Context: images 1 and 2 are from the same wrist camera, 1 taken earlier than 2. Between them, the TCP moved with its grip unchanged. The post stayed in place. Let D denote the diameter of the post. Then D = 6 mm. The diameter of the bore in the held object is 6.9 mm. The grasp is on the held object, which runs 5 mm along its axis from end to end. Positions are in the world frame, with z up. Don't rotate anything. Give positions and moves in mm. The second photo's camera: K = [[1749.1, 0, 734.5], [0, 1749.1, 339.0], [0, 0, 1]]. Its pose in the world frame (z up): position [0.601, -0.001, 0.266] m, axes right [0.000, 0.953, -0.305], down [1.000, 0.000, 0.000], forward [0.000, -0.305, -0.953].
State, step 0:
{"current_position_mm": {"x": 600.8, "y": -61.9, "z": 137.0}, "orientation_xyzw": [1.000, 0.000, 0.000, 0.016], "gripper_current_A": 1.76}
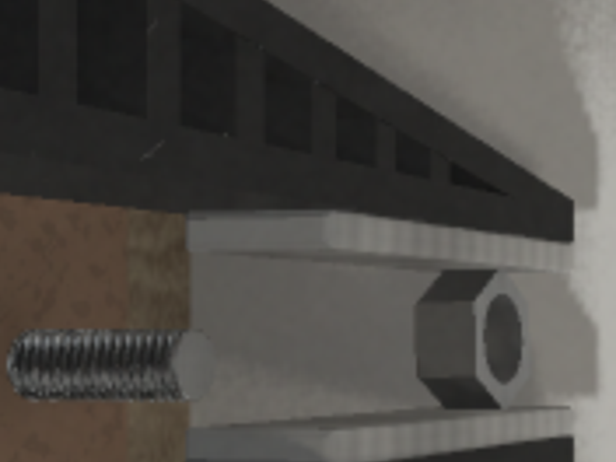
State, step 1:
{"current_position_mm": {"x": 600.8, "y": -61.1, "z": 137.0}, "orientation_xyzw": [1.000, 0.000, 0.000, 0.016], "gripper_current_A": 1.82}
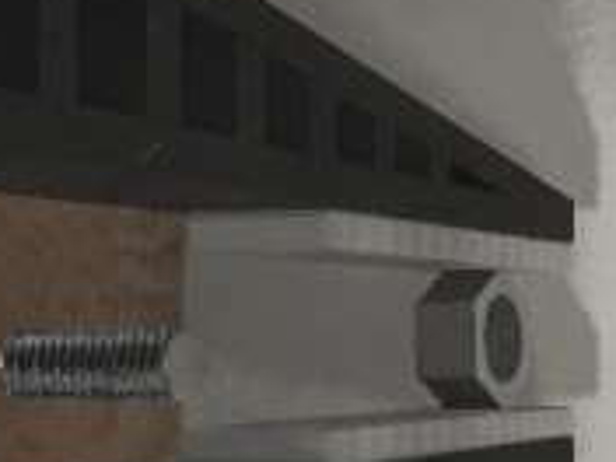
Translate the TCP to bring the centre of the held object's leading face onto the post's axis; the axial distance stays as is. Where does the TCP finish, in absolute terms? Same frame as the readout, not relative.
{"x": 602.8, "y": -61.1, "z": 139.2}

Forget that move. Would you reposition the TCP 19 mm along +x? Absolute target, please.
{"x": 619.8, "y": -61.1, "z": 137.0}

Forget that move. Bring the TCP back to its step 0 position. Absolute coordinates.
{"x": 600.8, "y": -61.9, "z": 137.0}
